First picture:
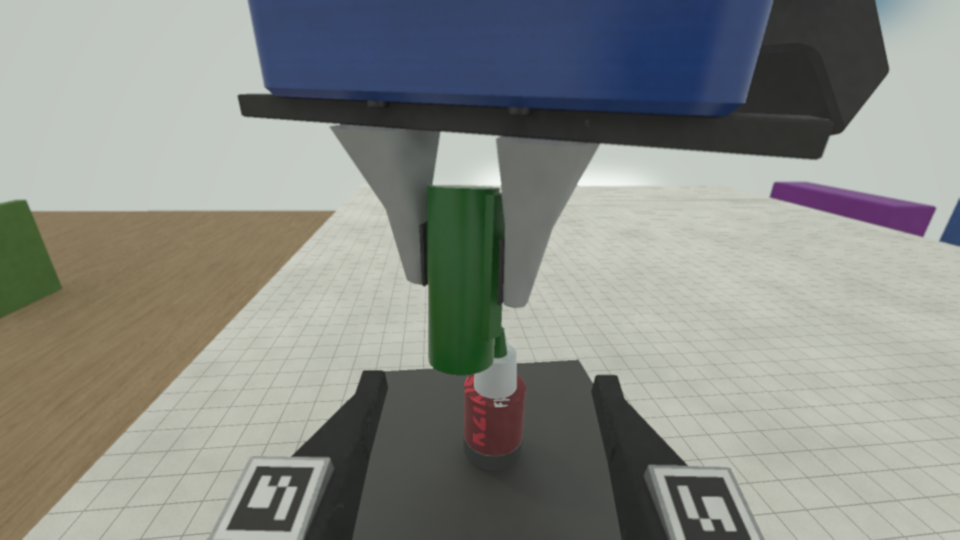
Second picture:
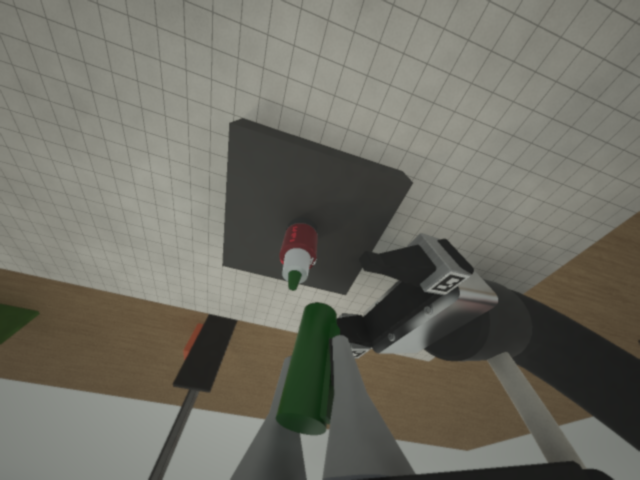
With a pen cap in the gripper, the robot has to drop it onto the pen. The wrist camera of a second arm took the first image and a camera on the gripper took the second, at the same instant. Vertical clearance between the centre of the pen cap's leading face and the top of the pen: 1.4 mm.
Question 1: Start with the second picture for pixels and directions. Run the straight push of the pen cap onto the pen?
Not yet. Swing the pen cap's tail end 7° right and 3° to the far side, pivoting on its leading end. Shift the pen cap 16.0 mm left and 17.8 mm to the near side. Then push it straight on.

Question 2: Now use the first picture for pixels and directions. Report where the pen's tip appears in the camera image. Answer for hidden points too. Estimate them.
[497, 329]

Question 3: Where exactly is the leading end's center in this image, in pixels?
[461, 360]

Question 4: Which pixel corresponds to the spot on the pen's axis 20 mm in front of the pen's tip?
[499, 275]

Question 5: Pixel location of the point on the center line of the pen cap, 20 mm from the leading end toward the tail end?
[462, 294]

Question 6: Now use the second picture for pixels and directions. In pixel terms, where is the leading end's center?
[320, 313]

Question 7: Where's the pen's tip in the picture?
[292, 287]

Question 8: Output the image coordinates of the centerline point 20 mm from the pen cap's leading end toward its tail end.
[314, 347]

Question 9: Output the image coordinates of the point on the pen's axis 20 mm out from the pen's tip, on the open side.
[286, 322]

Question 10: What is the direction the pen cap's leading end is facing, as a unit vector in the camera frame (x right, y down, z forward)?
[0.17, -0.53, 0.83]

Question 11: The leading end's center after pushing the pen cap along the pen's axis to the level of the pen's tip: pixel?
[320, 311]

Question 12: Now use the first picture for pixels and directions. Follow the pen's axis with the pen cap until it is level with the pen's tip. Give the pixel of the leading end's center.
[461, 363]

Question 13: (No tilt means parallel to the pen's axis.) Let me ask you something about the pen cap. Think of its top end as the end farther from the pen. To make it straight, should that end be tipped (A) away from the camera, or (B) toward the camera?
B

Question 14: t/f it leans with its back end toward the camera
false

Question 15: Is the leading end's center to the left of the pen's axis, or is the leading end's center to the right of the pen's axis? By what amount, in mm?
11.3 mm left

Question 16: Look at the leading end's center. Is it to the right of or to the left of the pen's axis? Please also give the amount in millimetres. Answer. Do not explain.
11.3 mm left
